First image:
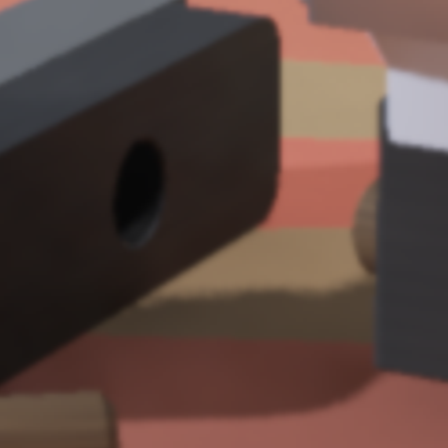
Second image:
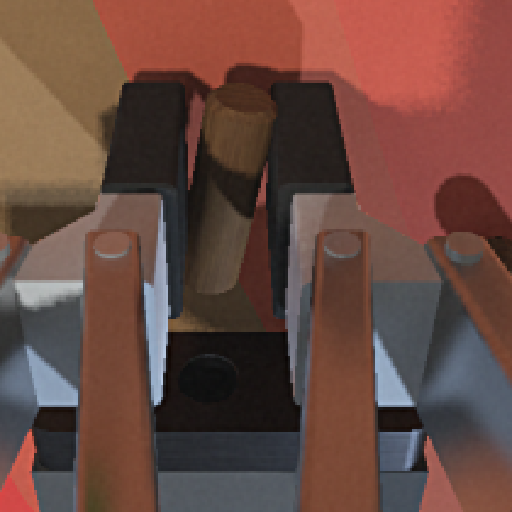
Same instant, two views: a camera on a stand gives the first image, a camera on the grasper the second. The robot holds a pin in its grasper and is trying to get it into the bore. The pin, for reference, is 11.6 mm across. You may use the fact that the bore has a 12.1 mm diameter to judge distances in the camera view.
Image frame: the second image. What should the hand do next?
Swing the pin's tail end 10° left, pivoting on its tip. Shift the pin 1.1 mm away from the camera. Then slide it straight in.
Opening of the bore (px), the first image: (140, 192)
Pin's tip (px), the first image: (374, 220)
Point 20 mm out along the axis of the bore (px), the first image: (298, 217)
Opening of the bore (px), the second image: (208, 377)
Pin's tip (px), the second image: (206, 276)
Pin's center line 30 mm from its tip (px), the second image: (234, 142)
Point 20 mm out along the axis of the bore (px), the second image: (207, 308)
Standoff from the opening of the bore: 29.3 mm
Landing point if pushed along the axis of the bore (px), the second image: (208, 382)
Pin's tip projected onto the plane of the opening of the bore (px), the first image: (140, 183)

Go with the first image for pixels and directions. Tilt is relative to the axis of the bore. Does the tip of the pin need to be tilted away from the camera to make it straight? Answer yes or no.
no

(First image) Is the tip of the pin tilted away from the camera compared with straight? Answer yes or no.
yes
